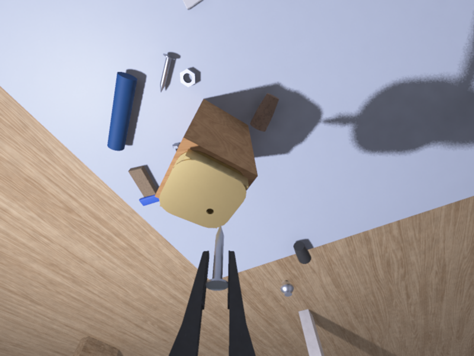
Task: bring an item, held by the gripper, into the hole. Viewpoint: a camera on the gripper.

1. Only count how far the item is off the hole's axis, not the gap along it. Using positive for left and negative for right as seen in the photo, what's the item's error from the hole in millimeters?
-8.7 mm

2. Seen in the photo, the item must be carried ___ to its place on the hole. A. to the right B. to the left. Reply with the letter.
B

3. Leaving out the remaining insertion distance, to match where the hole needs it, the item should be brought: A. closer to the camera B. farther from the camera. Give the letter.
B

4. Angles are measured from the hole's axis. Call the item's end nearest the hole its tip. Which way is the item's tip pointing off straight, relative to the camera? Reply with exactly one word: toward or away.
toward

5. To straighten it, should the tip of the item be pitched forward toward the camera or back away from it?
The tip should be pitched back away from the camera.

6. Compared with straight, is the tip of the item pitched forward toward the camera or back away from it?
The tip is pitched forward toward the camera.
